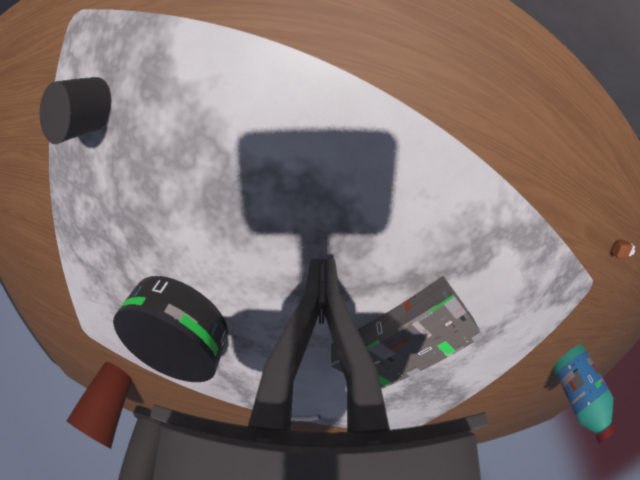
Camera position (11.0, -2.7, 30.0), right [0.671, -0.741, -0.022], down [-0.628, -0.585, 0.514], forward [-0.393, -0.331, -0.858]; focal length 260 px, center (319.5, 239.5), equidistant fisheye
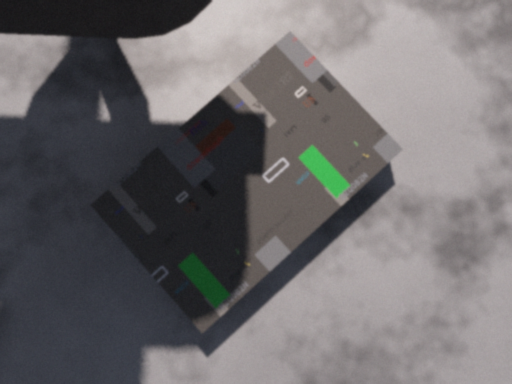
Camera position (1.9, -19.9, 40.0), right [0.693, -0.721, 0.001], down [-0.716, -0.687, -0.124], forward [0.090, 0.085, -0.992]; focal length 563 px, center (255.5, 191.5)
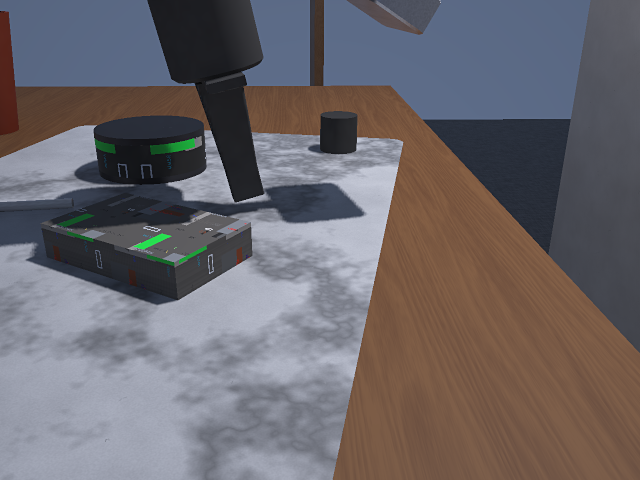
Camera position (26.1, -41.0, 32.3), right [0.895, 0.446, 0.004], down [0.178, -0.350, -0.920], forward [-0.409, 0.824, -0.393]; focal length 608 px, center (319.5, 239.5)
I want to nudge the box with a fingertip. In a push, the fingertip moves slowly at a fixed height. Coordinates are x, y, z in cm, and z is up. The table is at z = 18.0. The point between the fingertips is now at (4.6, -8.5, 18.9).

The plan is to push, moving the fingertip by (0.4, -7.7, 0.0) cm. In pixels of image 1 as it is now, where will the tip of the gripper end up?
(409, 327)

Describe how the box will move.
It slides, and turns clockwise by about 15° (seen from above).

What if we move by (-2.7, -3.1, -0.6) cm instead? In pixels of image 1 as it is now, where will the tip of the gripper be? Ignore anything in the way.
(330, 314)

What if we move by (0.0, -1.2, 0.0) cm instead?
(338, 283)
